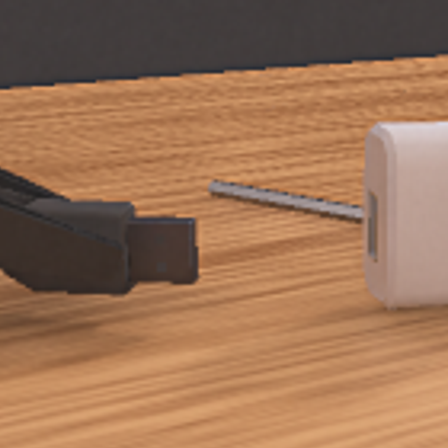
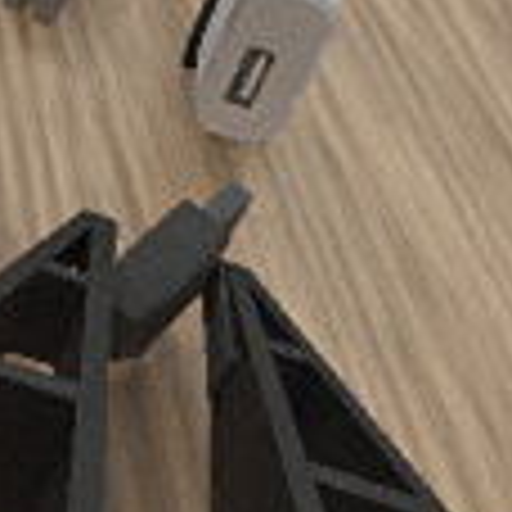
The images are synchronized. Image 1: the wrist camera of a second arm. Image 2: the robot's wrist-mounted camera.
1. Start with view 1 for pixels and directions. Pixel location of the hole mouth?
[373, 226]

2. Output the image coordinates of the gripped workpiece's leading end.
[194, 251]

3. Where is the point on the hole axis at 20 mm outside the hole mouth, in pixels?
[271, 231]

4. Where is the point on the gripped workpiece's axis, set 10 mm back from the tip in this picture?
[141, 249]

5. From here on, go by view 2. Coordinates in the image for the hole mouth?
[249, 78]

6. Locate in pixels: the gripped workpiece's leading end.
[229, 212]

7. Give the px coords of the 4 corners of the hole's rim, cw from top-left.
[249, 45], [276, 55], [249, 109], [223, 99]

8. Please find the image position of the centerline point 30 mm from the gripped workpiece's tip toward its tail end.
[128, 309]

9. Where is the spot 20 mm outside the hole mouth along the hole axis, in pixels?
[241, 144]

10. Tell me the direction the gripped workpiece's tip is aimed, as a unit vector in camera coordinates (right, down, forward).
[0.52, -0.50, 0.69]

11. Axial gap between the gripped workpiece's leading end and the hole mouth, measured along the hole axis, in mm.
34.4 mm

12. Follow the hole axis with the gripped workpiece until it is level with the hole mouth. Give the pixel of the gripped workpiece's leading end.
[244, 91]

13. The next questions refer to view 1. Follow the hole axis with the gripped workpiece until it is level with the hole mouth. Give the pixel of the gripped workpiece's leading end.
[373, 242]

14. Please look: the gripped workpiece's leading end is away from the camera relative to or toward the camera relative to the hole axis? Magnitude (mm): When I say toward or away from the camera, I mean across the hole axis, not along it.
away, 0.6 mm

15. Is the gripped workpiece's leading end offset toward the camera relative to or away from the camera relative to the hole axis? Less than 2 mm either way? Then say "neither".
neither

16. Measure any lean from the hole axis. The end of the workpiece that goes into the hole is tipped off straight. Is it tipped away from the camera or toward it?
toward

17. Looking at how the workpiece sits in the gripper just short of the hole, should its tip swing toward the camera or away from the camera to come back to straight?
Its tip should swing 25° away from the camera.

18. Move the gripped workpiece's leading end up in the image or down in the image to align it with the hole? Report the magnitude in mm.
up, 3.0 mm

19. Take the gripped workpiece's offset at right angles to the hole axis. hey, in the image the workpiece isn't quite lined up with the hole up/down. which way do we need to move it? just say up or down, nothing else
up

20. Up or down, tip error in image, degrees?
Down 5°

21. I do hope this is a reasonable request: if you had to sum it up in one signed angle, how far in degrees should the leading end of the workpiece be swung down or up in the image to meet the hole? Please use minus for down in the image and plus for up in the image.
+5°

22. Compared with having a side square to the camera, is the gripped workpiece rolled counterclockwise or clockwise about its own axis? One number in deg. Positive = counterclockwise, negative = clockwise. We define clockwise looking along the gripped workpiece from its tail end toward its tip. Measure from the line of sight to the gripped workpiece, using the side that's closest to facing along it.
-16
